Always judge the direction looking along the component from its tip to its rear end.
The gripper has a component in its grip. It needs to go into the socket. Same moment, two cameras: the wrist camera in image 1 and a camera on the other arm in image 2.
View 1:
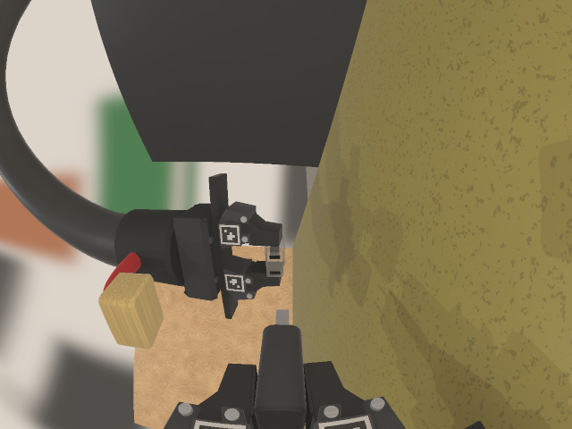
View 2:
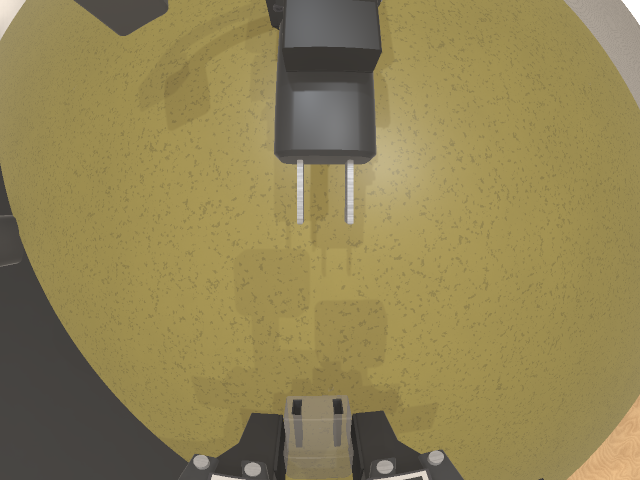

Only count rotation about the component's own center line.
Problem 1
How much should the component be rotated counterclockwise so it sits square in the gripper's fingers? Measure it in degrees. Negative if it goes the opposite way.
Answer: 0
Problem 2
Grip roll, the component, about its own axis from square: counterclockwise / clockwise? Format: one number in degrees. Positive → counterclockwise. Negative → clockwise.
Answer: 0
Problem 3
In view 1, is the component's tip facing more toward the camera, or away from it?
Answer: Away
